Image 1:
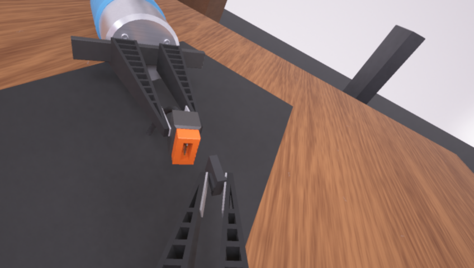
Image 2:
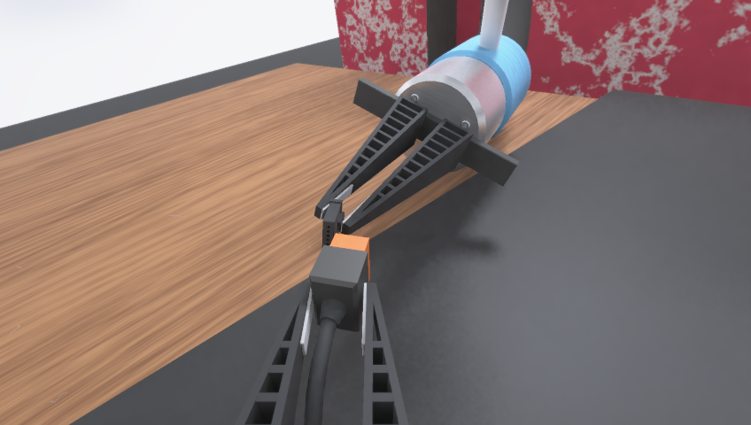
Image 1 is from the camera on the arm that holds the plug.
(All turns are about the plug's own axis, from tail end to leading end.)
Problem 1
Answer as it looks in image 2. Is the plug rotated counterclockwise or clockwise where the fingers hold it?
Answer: counterclockwise
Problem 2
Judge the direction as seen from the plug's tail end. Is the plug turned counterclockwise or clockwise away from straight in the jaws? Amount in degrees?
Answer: clockwise, 15.9°
